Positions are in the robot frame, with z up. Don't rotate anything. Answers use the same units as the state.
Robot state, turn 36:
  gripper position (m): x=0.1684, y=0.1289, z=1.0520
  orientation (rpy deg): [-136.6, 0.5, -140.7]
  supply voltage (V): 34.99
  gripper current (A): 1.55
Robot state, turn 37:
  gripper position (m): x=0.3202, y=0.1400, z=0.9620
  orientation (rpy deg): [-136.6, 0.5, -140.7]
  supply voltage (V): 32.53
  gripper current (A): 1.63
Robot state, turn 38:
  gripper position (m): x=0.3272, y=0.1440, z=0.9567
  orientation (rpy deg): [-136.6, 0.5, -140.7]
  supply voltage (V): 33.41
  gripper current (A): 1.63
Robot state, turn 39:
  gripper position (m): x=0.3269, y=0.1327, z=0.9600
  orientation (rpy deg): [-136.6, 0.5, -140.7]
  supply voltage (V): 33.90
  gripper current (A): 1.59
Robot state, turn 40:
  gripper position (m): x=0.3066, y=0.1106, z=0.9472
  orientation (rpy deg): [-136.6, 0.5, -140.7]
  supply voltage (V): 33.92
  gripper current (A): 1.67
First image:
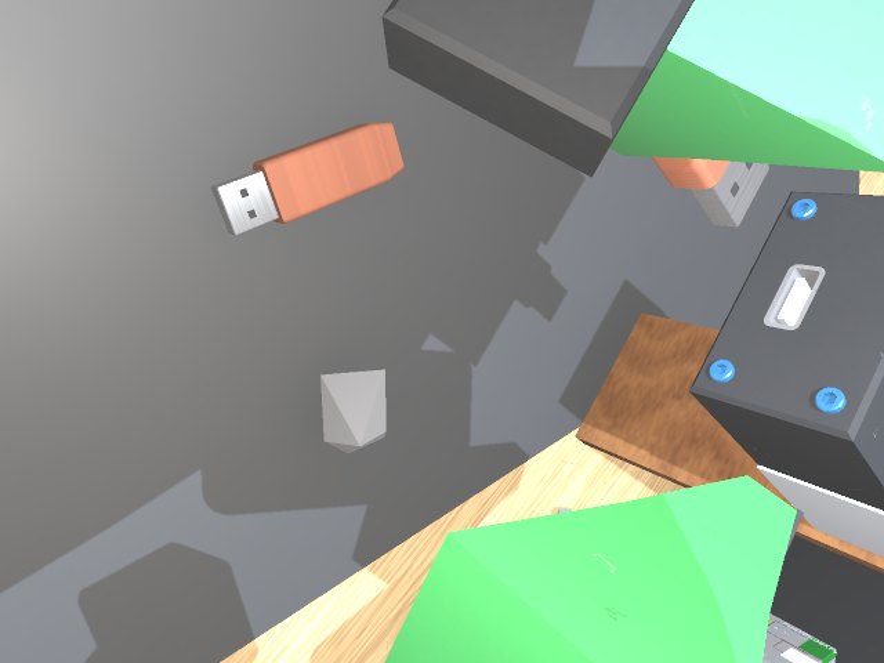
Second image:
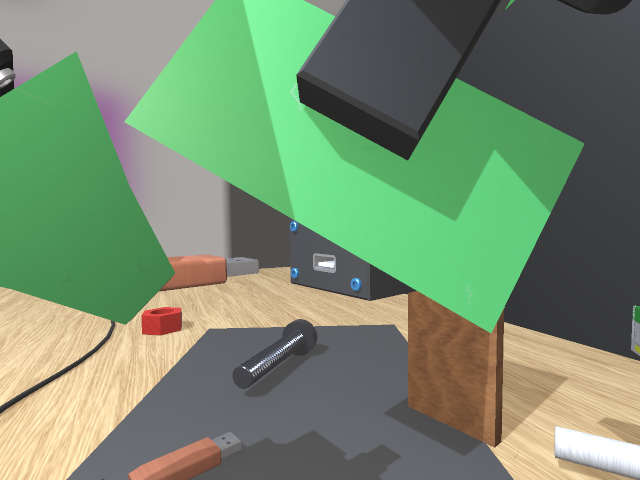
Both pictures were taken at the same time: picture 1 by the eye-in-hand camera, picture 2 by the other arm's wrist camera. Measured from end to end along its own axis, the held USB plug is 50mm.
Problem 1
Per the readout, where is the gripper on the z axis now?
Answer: 0.9472 m
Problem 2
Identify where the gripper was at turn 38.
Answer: x=0.3272, y=0.1440, z=0.9567
